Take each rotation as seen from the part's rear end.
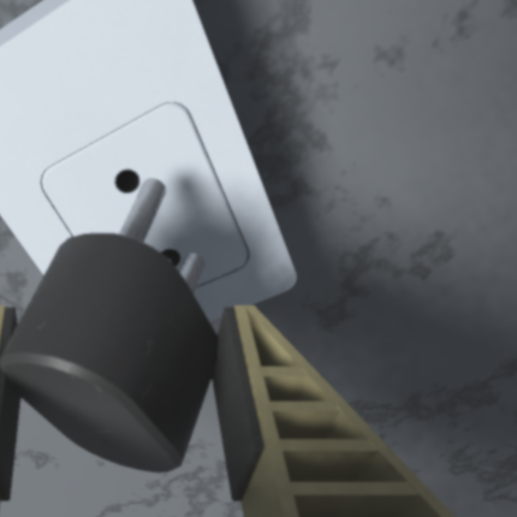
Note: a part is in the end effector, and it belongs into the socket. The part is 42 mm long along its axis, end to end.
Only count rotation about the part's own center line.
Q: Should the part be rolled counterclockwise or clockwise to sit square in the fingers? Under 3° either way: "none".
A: Clockwise
